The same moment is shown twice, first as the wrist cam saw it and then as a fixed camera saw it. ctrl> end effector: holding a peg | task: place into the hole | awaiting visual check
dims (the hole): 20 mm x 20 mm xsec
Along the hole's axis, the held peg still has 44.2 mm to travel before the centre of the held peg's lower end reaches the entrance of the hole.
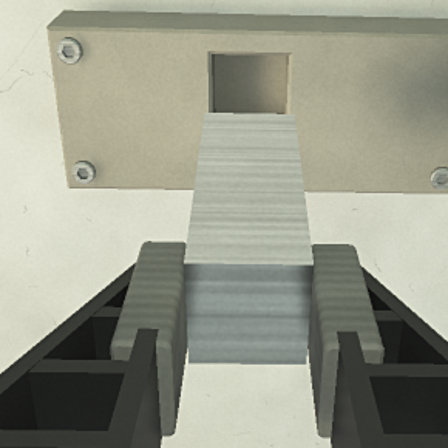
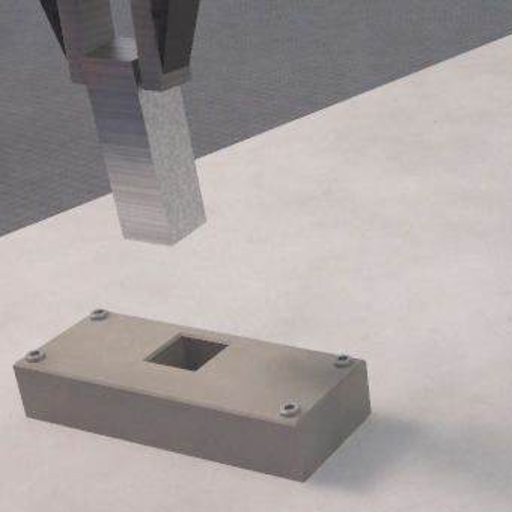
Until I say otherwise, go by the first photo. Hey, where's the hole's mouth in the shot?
[249, 94]
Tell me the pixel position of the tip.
[249, 155]
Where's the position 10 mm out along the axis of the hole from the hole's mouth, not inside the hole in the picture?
[249, 106]
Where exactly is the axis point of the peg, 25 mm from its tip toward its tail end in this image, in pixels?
[248, 210]
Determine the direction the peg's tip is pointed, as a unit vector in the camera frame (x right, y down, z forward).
[-0.01, -0.60, 0.80]
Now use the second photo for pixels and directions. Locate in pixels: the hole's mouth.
[187, 351]
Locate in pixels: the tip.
[165, 230]
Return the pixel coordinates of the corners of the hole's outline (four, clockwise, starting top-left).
[145, 359], [181, 333], [229, 342], [194, 369]
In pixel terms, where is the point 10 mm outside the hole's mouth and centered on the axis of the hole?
[183, 324]
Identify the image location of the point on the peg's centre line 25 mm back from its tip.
[149, 156]
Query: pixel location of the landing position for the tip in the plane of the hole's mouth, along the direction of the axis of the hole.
[187, 351]
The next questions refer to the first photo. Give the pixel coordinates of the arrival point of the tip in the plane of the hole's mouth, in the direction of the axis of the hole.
[249, 95]
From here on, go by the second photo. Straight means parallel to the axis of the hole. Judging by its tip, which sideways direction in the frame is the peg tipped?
Right
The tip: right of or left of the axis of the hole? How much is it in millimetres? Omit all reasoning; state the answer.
0.1 mm left
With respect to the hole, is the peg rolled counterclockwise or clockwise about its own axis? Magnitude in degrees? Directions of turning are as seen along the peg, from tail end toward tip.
0.0°
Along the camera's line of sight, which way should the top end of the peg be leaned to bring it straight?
Away from the camera
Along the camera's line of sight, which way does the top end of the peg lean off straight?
Toward the camera
